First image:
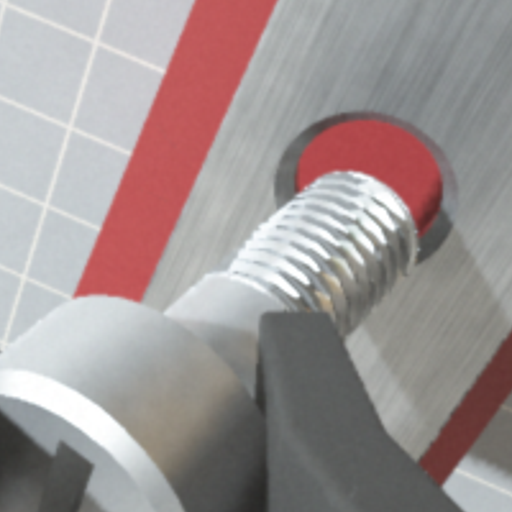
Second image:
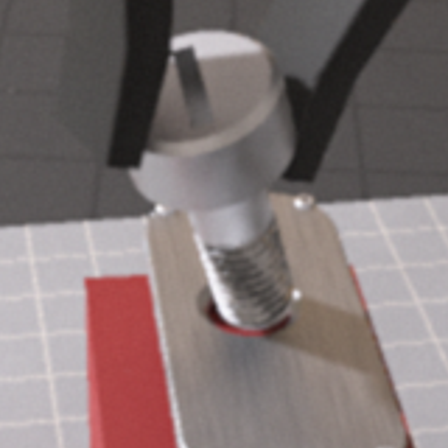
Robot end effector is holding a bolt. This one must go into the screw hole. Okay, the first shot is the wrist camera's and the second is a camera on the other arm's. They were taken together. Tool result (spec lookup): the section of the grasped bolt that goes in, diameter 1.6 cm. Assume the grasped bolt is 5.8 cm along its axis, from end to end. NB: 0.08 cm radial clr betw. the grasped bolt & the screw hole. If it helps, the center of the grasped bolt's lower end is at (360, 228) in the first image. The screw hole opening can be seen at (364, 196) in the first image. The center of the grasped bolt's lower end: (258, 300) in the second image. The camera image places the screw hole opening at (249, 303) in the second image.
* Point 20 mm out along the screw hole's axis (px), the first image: (331, 282)
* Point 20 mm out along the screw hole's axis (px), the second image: (254, 221)
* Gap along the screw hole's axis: 3 mm
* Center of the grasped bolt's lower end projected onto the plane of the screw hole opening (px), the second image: (257, 310)
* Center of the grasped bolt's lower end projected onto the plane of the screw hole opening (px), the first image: (364, 218)
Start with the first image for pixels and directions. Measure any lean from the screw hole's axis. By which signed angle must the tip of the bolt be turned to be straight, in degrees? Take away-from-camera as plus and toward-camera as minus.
+8°
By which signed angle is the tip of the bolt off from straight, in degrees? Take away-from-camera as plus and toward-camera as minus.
-8°
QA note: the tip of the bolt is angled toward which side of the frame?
Right
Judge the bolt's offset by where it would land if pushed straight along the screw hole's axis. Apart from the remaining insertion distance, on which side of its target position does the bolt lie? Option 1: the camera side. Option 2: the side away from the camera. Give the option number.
2
